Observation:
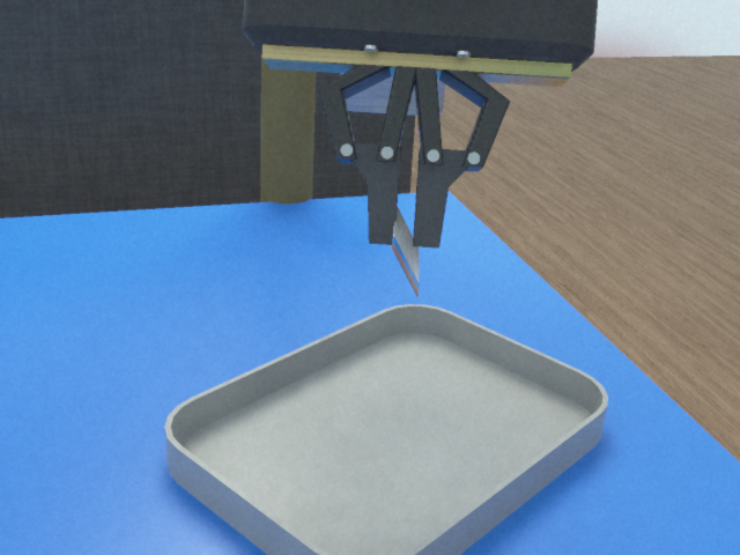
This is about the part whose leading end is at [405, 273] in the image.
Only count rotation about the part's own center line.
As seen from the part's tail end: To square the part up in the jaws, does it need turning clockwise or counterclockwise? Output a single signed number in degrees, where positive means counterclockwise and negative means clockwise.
28
